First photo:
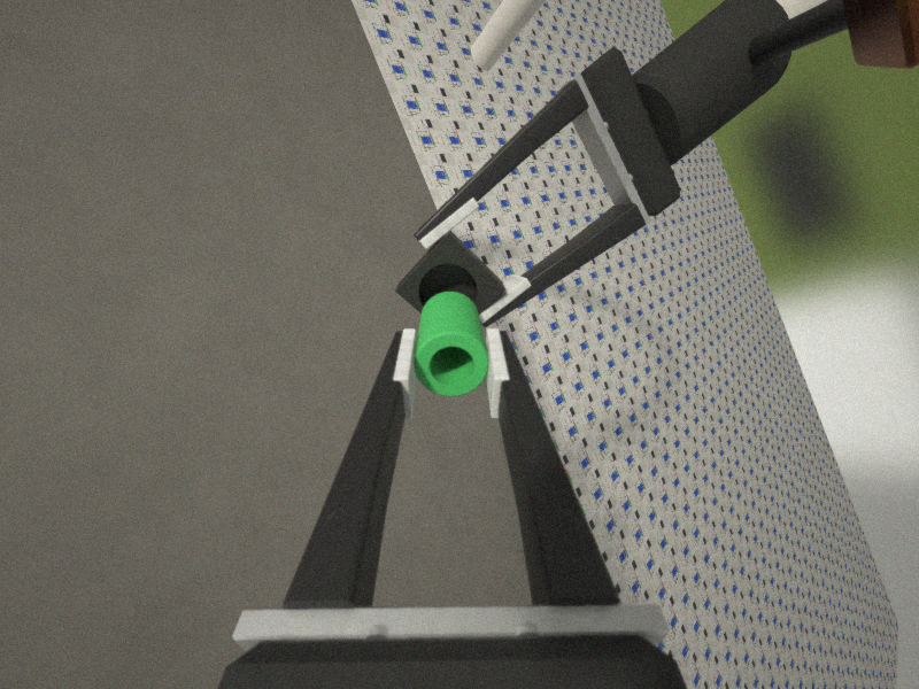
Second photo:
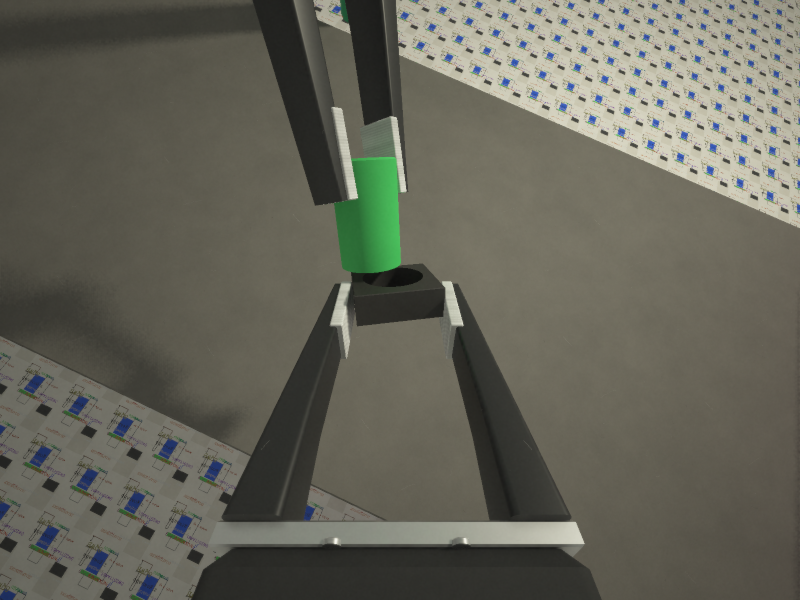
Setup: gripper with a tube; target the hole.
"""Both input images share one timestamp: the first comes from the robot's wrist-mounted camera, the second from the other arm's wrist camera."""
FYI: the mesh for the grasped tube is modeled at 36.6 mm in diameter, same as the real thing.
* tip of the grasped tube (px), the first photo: (449, 319)
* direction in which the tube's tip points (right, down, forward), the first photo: [-0.03, -0.46, 0.89]
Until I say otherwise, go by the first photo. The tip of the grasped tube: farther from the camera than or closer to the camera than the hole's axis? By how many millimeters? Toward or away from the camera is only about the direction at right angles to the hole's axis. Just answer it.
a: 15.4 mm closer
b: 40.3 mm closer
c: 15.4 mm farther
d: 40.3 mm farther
c
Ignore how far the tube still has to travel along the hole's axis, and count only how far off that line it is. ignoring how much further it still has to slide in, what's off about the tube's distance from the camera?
it's too far
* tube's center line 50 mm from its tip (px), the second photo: (364, 177)
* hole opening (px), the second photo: (392, 276)
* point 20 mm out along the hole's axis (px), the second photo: (391, 243)
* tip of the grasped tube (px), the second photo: (371, 263)
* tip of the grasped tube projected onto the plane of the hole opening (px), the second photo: (372, 273)
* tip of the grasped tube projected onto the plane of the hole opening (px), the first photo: (450, 315)
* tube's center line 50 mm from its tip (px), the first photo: (451, 357)
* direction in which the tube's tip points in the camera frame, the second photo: [0.05, 0.91, 0.41]
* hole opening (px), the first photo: (448, 292)
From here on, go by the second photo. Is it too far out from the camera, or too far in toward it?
Too far out from the camera, 9.0 mm.
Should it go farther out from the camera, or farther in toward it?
Farther in toward the camera, 9.0 mm.
